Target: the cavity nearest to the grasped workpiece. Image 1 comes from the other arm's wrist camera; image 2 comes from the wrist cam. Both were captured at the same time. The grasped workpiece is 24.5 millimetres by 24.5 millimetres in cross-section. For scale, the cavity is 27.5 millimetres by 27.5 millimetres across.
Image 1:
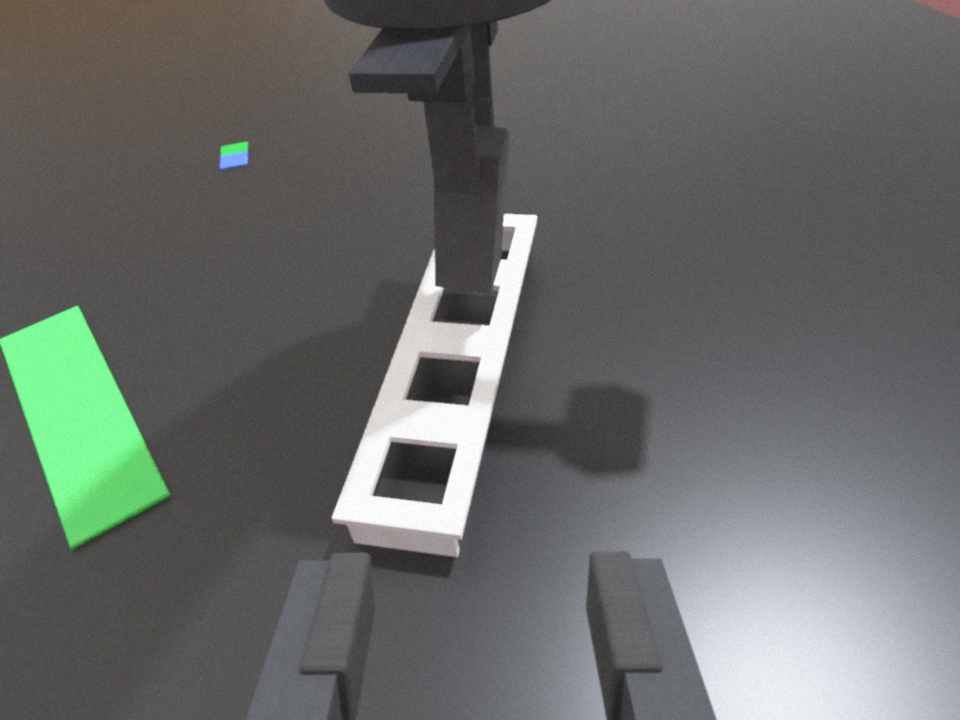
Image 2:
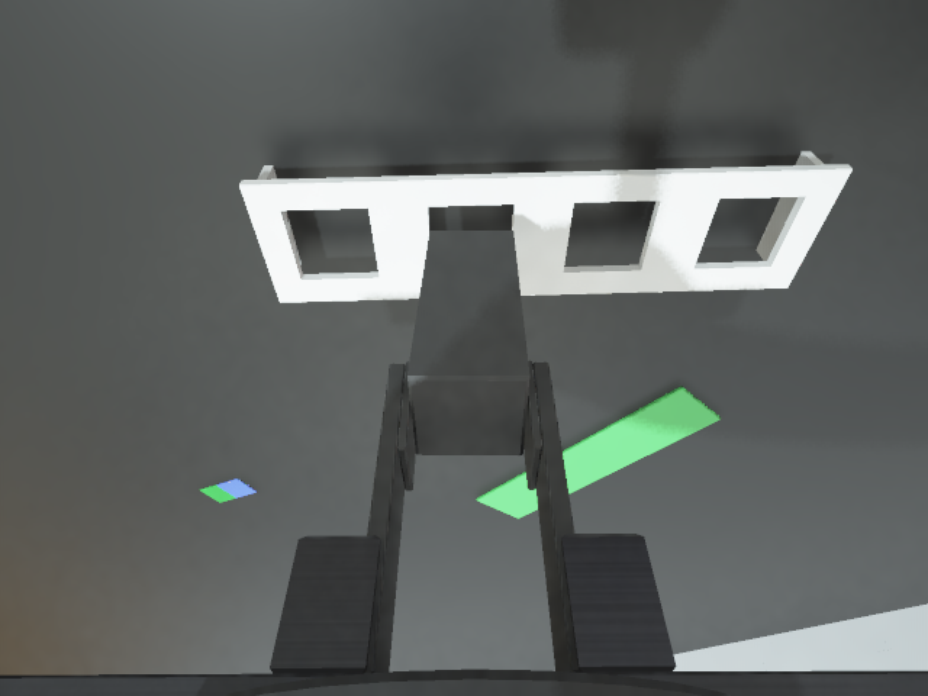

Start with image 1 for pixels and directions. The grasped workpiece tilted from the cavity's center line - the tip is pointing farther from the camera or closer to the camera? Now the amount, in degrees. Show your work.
If it were straight, the grasped workpiece would be seen about 51° from end-on
It's seen about 52° from end-on
Its tail end leans 52 - 51 = 1° farther from the camera, so its tip points closer to the camera
So: 1 degree closer

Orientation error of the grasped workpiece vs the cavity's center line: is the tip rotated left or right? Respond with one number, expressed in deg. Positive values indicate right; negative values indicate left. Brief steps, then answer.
Tip at (468, 274)
30 mm back along its center line: (470, 216)
If it were straight, that would be at (461, 217)
The difference has a component of 9.0 px right
At about 2.45 px/mm, that's 9.0 / 2.45 = 3.7 mm
Its tail end leans asin(3.7 / 30) = 7° that way, so its tip points left
So: -7

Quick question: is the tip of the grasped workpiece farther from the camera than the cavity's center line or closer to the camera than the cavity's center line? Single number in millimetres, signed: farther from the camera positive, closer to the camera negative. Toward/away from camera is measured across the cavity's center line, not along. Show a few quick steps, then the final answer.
Image 1: tip at (468, 274), cavity at (465, 303)
Image 2: tip at (471, 265), cavity at (471, 242)
Let g be the gap along the axis, d the offset away from image 1's camera, and s the offset to the right in image 1
s ≈ 2.7 mm
In image 1 it looks 12.2 mm out along the axis: 0.75 g + 0.66 d = 12.2
In image 2 it looks -0.3 mm across the axis (right is positive): -0.97 d - 0.23 s = -0.3
Solving: g = 16.6 mm, d = -0.3 mm
So: -0.3

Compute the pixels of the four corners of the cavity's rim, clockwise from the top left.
(443, 281), (500, 285), (490, 326), (429, 321)

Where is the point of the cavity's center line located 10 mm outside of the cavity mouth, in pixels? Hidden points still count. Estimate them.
(463, 286)

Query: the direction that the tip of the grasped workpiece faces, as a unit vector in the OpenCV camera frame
[-0.04, 0.71, 0.70]

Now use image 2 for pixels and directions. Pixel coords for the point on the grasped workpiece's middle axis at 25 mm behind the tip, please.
(470, 312)

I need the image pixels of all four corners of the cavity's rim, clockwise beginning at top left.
(427, 206), (514, 204), (510, 274), (432, 276)

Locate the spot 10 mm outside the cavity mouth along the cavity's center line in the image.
(472, 260)

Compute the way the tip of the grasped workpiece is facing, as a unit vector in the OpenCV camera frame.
[0.02, -0.63, 0.77]

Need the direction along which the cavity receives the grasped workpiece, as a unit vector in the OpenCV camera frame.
[-0.03, -0.72, 0.70]

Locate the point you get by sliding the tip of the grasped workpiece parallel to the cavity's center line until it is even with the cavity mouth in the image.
(469, 235)

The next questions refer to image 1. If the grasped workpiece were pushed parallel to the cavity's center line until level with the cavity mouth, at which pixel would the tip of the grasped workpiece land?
(471, 302)

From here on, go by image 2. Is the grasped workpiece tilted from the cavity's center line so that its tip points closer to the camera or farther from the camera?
farther

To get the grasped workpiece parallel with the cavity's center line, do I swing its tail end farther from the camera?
yes
